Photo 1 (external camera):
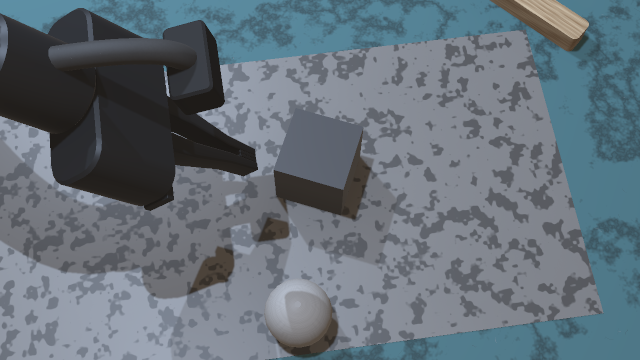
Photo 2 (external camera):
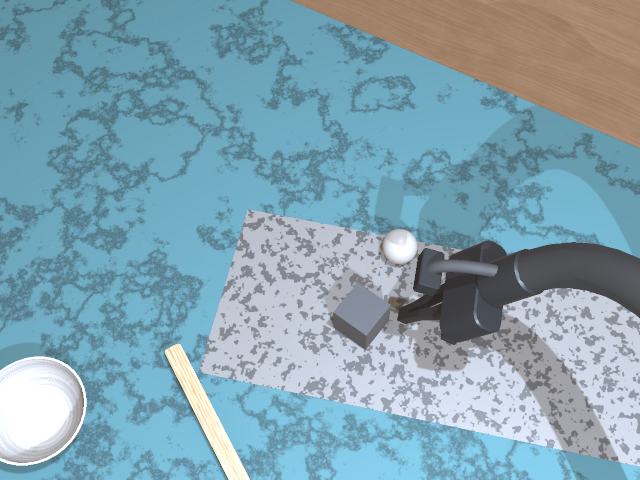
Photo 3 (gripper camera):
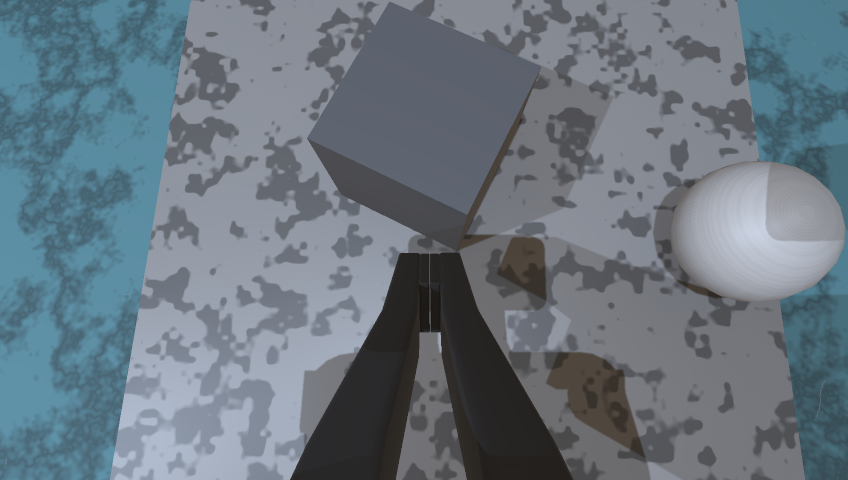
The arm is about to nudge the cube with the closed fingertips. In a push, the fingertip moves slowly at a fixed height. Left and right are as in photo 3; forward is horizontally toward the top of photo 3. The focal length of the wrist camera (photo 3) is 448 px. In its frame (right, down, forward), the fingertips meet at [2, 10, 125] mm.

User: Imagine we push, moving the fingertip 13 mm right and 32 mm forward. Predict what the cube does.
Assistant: It slides, and turns counterclockwise by about 25° (seen from above).

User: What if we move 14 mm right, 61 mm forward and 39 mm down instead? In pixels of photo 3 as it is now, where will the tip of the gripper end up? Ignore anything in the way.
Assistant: [464, 137]

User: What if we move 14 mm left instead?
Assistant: [378, 275]

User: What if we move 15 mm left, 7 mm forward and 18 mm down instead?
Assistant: [384, 263]

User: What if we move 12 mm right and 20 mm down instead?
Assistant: [466, 284]

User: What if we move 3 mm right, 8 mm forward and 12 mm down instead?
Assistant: [438, 254]

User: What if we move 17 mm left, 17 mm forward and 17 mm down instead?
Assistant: [376, 231]
